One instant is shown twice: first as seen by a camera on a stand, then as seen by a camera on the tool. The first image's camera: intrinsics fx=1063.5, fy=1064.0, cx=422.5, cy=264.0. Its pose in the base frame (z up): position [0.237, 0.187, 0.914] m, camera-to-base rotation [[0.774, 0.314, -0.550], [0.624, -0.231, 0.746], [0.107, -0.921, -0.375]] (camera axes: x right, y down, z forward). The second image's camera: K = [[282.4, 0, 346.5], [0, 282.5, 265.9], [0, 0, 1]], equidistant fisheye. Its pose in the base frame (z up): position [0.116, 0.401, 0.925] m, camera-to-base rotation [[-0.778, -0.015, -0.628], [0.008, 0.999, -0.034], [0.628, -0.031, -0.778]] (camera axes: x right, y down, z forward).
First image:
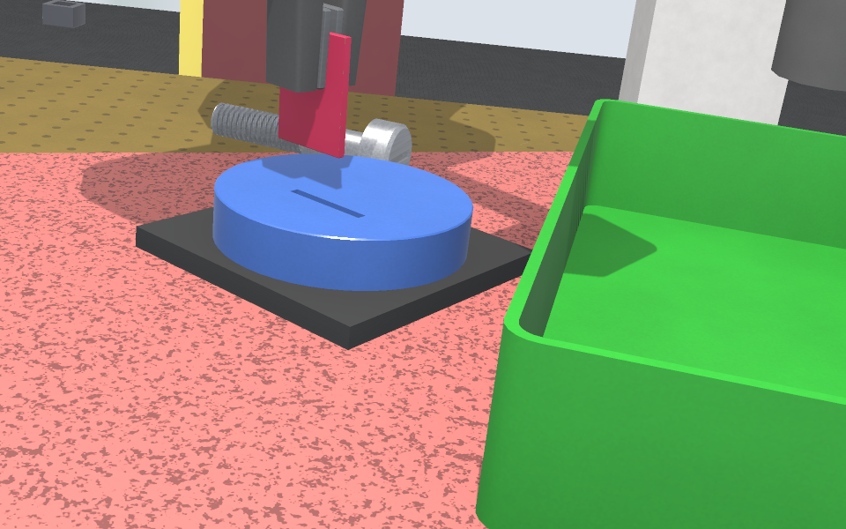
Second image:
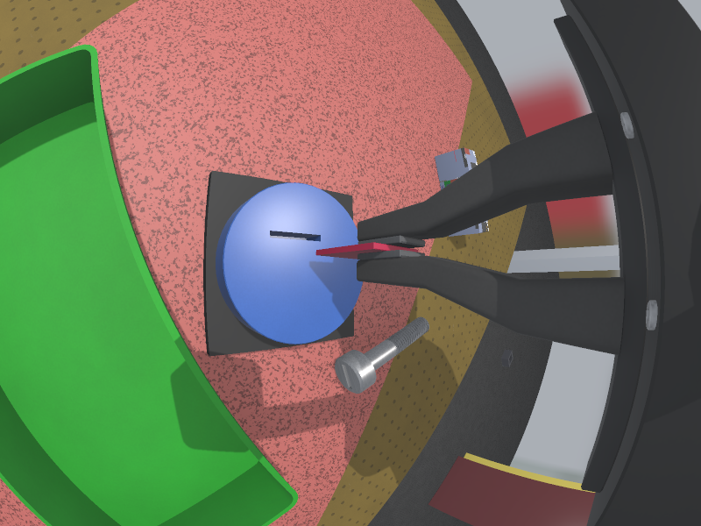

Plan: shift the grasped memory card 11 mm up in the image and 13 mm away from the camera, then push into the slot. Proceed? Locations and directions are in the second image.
No. That move goes the wrong way. Roll the grasped memory card 2° counterclockwise, as seen from its rear end. Move the grasped memory card 11 mm up in the image and 13 mm toward the camera. Then slide it straight in.
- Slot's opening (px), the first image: (327, 203)
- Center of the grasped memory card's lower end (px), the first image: (310, 147)
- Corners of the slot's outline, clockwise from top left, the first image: (290, 191), (297, 189), (365, 215), (358, 217)
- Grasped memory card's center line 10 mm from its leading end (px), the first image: (312, 111)
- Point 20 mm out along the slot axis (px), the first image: (332, 129)
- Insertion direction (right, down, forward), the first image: [-0.11, 0.92, 0.37]
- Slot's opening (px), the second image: (296, 236)
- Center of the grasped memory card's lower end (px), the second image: (339, 255)
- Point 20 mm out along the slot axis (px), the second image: (322, 229)
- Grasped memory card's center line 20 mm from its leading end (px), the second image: (373, 251)
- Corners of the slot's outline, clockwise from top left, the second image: (269, 230), (320, 235), (320, 241), (269, 237)
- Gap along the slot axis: 10 mm
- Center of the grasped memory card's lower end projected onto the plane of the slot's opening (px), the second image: (325, 256)
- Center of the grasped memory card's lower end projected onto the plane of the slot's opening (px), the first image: (307, 182)
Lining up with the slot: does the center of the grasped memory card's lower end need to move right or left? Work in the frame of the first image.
Right
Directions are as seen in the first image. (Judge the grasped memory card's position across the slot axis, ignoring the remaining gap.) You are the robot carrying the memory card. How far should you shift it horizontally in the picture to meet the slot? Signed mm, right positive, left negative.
+6 mm
